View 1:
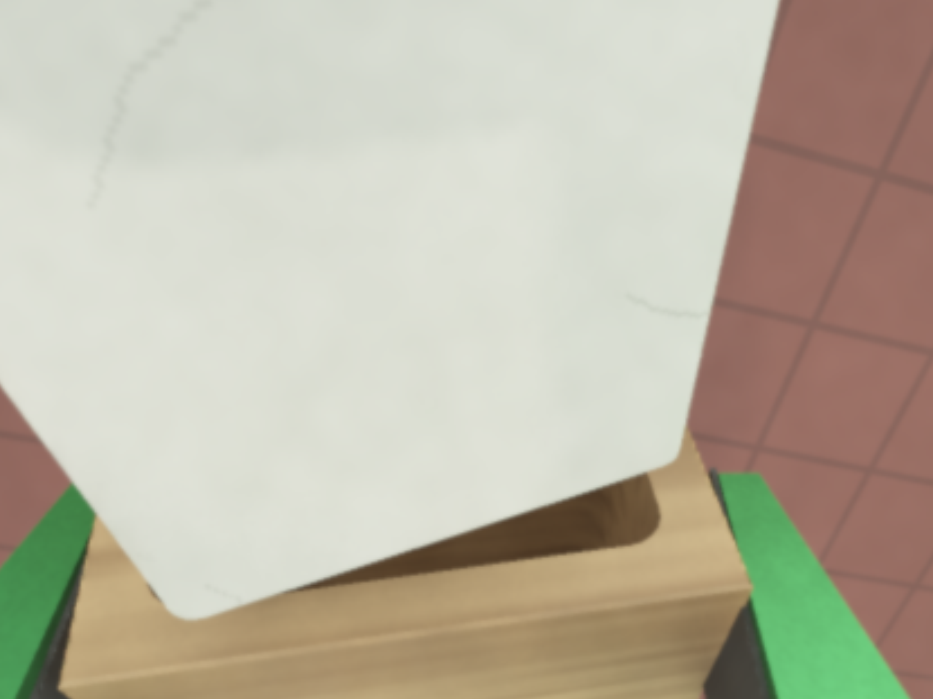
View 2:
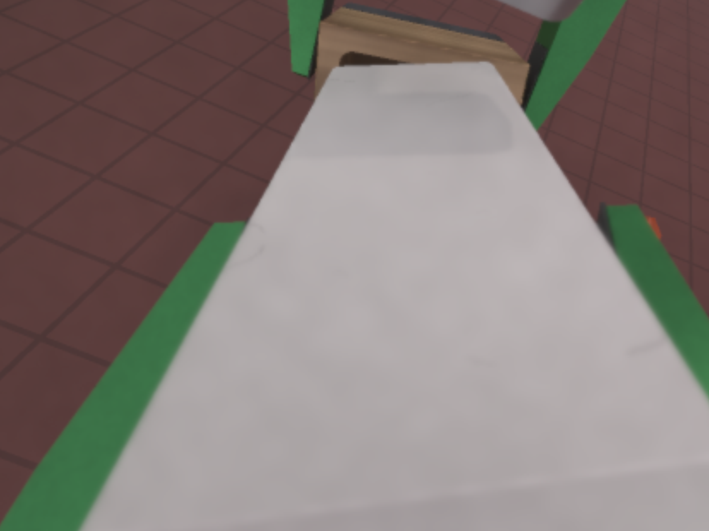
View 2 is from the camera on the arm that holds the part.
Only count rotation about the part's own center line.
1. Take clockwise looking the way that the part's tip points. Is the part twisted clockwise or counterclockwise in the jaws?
clockwise

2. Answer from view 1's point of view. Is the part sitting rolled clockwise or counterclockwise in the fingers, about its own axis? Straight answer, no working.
clockwise

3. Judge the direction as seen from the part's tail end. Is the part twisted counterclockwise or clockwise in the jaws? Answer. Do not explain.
clockwise
